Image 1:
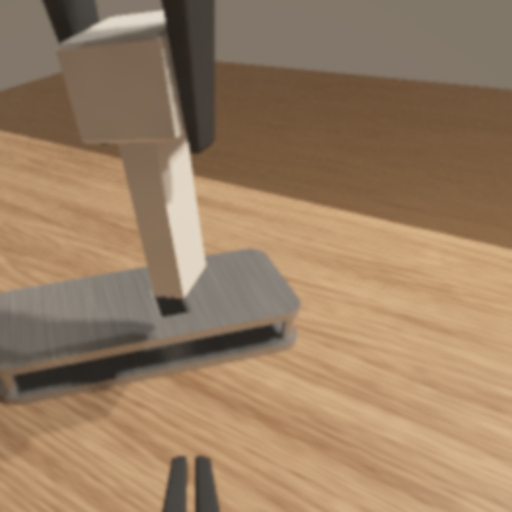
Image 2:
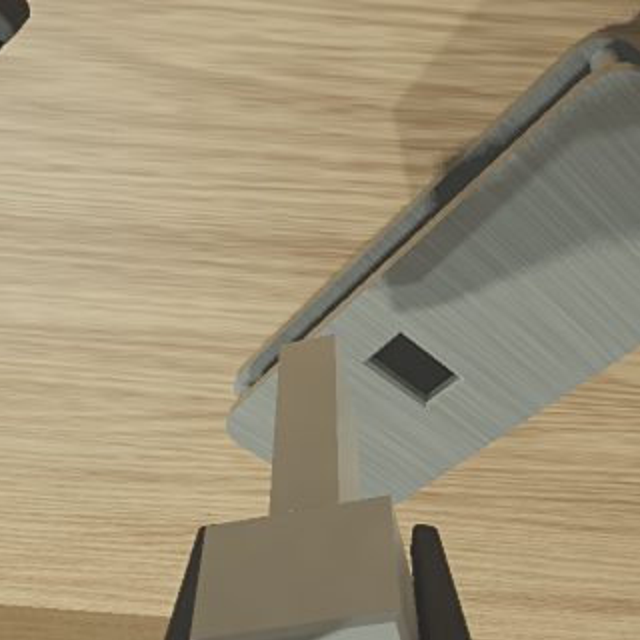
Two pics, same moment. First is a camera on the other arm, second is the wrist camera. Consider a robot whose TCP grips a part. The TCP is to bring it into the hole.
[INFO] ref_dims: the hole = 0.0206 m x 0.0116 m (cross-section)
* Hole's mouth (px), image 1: [170, 300]
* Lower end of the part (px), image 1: [180, 281]
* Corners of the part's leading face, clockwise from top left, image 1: [177, 265], [204, 267], [183, 298], [156, 295]
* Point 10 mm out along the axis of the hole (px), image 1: [167, 279]
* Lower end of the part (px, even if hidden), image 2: [319, 377]
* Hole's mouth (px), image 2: [414, 371]
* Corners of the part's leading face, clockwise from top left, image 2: [282, 345], [333, 334], [353, 408], [306, 417]
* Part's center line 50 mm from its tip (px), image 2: [319, 564]
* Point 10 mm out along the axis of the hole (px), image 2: [415, 398]
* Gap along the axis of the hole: 25.0 mm
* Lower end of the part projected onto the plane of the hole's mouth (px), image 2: [326, 306]
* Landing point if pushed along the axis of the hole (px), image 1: [185, 339]

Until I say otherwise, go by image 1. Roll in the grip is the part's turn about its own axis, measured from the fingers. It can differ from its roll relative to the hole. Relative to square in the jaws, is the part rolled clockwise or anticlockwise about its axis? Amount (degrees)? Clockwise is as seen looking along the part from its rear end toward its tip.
Anticlockwise, 14°

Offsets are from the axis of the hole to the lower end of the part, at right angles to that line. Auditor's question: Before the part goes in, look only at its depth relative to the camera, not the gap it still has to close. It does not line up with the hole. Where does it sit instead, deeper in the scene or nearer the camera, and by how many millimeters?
Nearer the camera, 28.2 mm

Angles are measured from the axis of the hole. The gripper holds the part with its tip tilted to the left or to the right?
The tip is tilted to the right.

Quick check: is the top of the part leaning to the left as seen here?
Yes.

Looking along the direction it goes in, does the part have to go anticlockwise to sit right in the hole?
Yes

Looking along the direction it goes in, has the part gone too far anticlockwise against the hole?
No

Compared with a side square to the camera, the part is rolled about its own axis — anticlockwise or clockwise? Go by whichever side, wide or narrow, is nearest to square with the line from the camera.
Clockwise

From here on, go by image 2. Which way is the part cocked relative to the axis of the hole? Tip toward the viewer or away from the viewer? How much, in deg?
Away, 4°

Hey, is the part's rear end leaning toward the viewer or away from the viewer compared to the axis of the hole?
Toward
